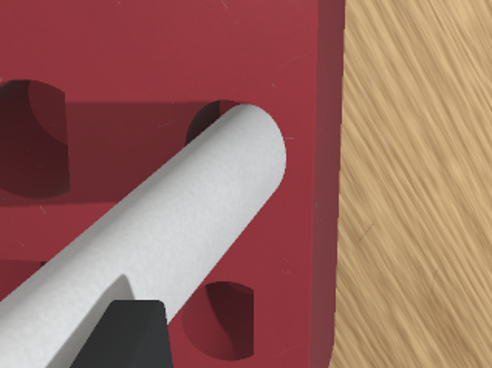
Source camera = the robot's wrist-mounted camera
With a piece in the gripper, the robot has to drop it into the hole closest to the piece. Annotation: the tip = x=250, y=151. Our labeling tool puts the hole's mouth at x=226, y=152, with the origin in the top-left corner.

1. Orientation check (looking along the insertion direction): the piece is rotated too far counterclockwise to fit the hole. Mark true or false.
True
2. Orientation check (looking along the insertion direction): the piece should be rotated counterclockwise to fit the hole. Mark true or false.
False
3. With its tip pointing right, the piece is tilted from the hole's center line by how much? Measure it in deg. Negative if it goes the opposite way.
8
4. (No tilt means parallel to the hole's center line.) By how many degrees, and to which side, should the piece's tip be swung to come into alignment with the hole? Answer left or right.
8 degrees, left
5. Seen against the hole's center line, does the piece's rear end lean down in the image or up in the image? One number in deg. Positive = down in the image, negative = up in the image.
-1
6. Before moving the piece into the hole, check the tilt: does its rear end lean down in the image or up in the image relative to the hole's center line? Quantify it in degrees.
1° up
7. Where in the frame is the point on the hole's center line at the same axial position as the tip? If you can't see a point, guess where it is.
x=225, y=154
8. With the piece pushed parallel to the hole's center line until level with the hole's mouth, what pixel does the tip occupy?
x=252, y=149
